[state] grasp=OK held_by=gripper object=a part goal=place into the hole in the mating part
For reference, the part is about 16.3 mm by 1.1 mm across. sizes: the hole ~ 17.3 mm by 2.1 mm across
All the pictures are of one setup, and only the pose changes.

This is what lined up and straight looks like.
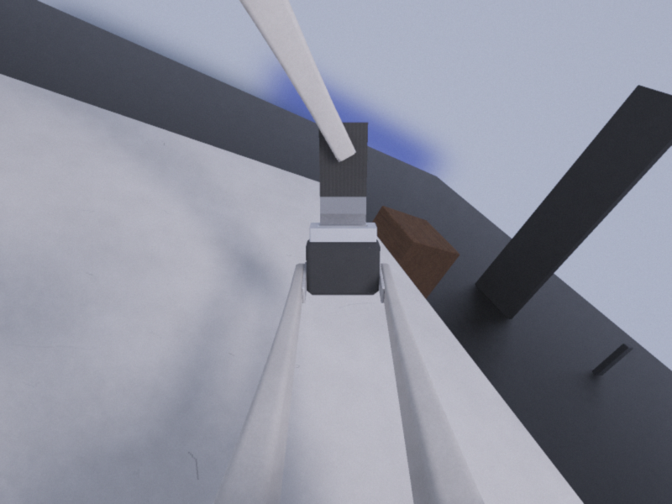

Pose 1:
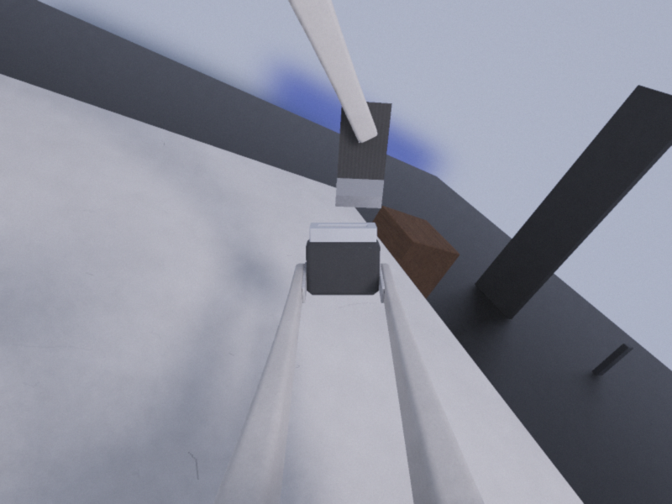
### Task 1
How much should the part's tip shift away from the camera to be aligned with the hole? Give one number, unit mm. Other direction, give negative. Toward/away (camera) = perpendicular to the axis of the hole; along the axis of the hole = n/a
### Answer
-0.5
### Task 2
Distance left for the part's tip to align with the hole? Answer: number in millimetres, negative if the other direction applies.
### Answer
5.4
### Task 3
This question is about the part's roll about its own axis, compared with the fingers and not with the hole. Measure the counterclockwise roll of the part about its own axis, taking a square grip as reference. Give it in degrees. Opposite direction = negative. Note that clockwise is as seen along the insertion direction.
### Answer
5
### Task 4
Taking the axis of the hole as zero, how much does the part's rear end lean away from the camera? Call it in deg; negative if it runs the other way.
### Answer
-3
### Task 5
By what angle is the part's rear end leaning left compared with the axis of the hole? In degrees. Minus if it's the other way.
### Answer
-4
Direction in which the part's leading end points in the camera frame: [-0.06, 0.93, 0.37]

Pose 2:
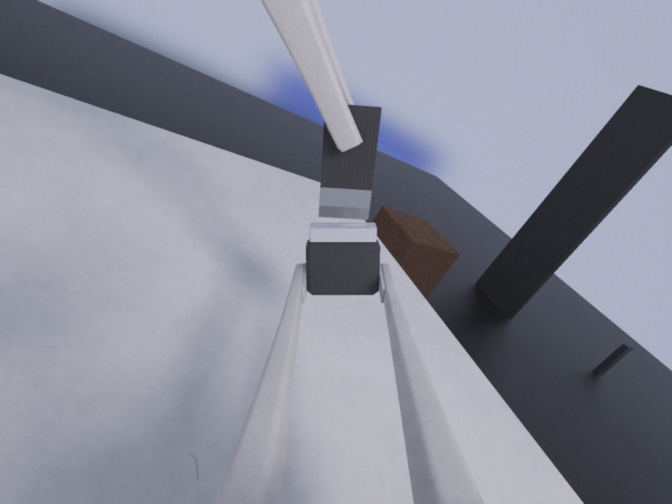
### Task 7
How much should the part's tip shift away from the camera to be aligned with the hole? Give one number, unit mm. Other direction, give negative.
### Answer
11.1
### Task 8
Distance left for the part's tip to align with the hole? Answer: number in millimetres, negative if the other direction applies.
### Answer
0.1
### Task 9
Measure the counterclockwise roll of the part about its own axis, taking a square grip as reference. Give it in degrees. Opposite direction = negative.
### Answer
16
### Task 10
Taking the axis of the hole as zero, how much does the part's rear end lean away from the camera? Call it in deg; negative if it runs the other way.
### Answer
-9
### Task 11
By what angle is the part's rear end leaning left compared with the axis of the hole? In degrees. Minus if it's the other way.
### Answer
-5
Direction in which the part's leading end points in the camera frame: [-0.08, 0.88, 0.46]

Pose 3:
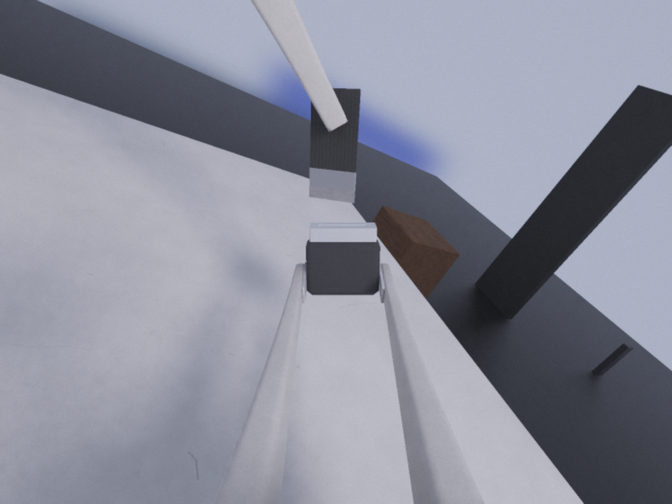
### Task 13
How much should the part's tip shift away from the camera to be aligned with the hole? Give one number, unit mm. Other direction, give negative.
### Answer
4.9
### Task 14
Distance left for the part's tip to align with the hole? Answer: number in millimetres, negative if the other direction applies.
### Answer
-4.1
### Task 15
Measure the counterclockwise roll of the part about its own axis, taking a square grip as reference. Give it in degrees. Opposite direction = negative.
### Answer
-23
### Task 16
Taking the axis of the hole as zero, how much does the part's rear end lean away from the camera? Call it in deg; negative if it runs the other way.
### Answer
-3
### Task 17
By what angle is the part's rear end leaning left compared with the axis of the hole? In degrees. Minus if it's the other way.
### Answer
-2
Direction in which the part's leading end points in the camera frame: [-0.04, 0.93, 0.37]

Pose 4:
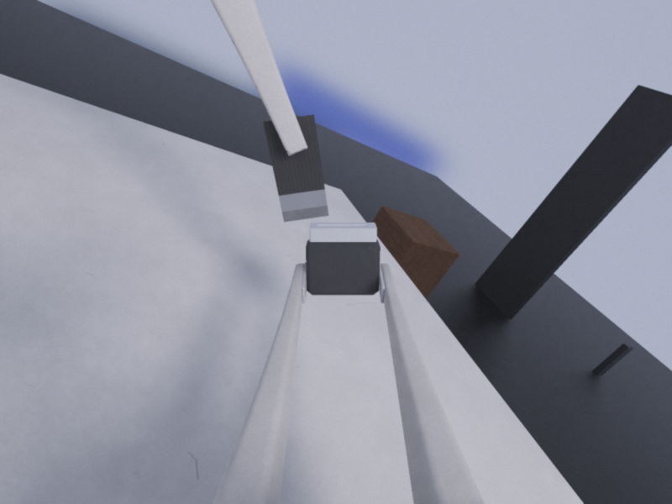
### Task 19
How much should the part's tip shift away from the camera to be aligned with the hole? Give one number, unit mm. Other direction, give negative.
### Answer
-1.6
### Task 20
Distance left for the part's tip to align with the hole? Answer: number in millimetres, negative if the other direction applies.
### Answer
-13.1
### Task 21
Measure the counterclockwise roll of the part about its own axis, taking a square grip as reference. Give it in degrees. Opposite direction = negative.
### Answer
-2
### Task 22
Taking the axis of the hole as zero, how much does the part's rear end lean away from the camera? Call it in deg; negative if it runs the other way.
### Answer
-10
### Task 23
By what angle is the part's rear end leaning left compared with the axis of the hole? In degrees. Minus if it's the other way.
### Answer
8
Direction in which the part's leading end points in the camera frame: [0.13, 0.87, 0.47]

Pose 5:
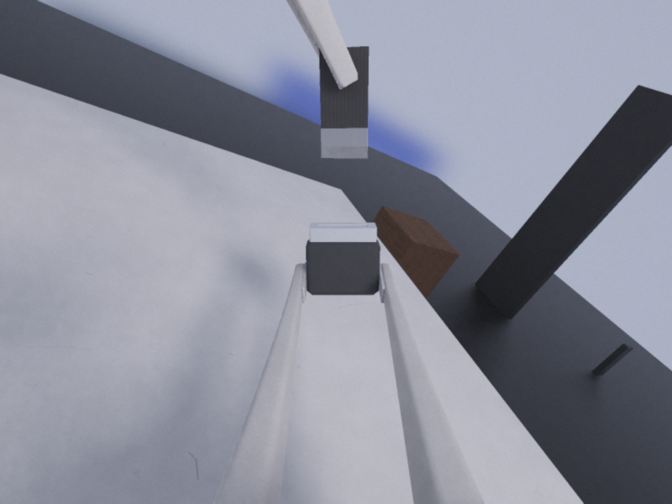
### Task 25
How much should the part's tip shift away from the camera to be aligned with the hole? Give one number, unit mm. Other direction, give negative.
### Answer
-4.9
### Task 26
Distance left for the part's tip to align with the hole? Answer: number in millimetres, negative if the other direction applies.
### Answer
0.4
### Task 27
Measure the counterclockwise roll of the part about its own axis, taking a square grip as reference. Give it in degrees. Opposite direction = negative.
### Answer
-20
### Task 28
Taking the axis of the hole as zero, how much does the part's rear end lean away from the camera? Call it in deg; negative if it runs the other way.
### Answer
-1
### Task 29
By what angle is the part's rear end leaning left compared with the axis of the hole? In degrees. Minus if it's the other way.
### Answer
1
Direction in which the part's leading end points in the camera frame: [0.01, 0.94, 0.33]

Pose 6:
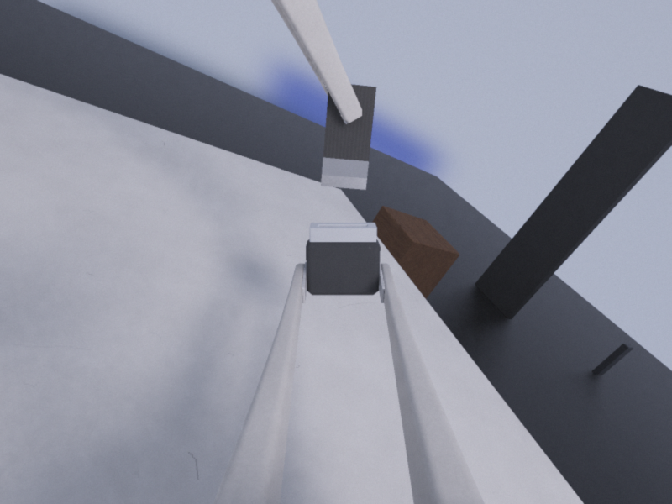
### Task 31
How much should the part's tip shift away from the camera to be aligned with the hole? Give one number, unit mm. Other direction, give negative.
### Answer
-5.5
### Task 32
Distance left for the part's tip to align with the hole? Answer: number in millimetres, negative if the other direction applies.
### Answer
0.1
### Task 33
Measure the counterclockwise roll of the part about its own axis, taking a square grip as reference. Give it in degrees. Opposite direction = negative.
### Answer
-5
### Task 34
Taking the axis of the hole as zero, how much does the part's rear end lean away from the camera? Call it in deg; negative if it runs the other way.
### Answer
3
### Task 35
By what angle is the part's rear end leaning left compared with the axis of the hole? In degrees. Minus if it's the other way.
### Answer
-5
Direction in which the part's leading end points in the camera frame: [-0.09, 0.96, 0.26]
